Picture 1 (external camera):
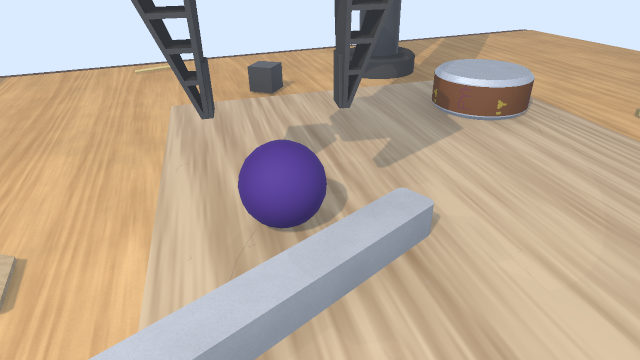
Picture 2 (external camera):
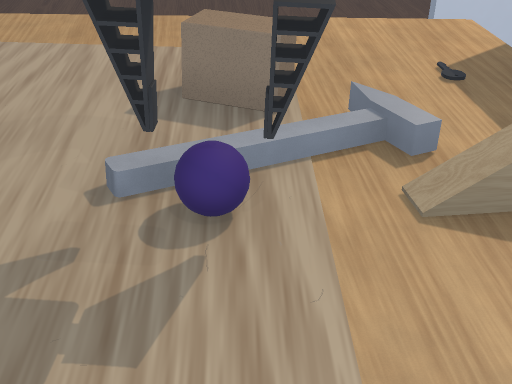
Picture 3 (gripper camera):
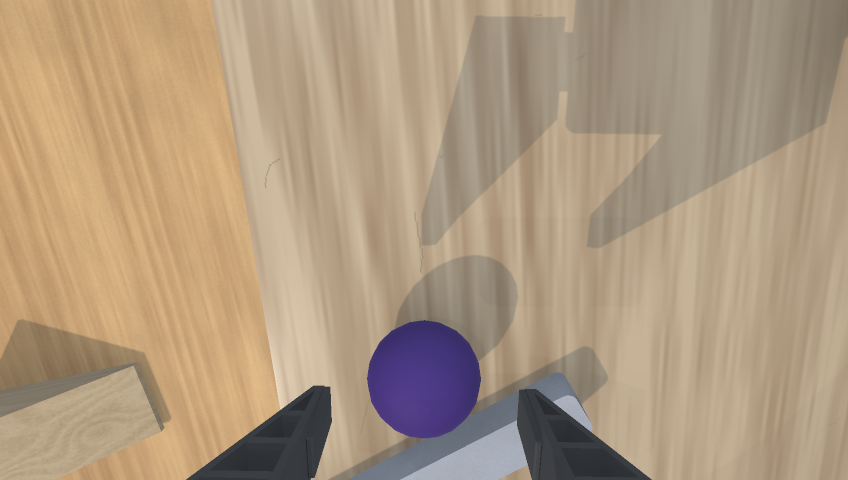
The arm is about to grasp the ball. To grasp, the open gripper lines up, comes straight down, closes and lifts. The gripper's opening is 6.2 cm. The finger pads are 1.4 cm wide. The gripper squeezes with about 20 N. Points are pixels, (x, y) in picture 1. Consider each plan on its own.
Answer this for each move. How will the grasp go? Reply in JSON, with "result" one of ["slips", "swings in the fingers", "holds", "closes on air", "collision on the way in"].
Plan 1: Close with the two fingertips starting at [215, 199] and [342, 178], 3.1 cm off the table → {"result": "slips"}
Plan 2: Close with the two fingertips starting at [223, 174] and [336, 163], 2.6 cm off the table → {"result": "holds"}
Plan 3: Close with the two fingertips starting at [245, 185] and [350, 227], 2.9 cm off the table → {"result": "collision on the way in"}
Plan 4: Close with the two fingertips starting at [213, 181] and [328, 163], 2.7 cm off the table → {"result": "holds"}
